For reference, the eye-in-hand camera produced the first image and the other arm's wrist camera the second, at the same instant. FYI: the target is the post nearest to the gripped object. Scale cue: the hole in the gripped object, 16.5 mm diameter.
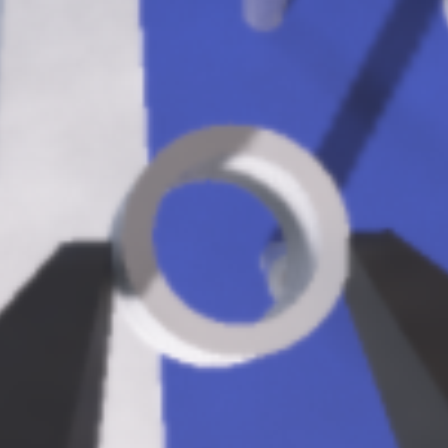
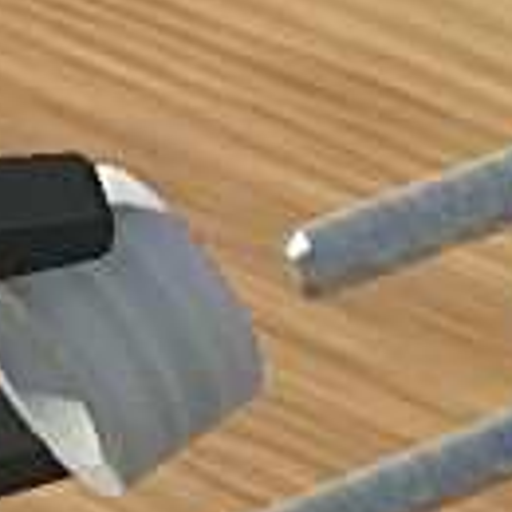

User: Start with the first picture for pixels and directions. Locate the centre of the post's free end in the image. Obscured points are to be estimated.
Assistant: (297, 281)
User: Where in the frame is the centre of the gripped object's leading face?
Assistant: (211, 257)
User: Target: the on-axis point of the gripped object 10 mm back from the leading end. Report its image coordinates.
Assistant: (229, 244)
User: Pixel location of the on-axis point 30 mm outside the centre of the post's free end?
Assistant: (310, 296)
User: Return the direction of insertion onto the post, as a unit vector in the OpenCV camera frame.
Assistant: [0.04, 0.12, 0.99]
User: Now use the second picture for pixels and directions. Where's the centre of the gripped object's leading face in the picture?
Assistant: (176, 281)
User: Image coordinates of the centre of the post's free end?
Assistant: (288, 271)
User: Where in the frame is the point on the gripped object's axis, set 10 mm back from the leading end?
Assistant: (77, 350)
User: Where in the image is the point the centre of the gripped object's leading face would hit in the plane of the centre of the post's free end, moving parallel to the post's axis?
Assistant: (325, 225)
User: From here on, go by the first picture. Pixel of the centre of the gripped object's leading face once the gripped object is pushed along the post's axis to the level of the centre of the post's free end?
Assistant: (213, 253)
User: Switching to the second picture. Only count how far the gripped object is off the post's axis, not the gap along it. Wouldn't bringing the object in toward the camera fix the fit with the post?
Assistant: No
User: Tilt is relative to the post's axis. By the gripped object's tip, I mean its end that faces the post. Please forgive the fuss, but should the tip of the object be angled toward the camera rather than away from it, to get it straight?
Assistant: No
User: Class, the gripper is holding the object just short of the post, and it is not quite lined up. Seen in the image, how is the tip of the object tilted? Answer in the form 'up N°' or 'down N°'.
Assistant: up 13.9°
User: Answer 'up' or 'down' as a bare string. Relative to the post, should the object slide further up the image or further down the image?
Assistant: down
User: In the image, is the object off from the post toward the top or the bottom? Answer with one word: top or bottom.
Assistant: top
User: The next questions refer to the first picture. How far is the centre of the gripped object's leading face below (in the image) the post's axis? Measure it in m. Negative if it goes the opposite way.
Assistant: -0.003
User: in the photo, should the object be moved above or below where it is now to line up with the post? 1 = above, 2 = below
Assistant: 2
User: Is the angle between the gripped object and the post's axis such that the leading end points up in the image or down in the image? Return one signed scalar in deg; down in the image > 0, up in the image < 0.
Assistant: 9.1
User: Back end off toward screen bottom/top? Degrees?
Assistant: Toward screen top, 9.1°
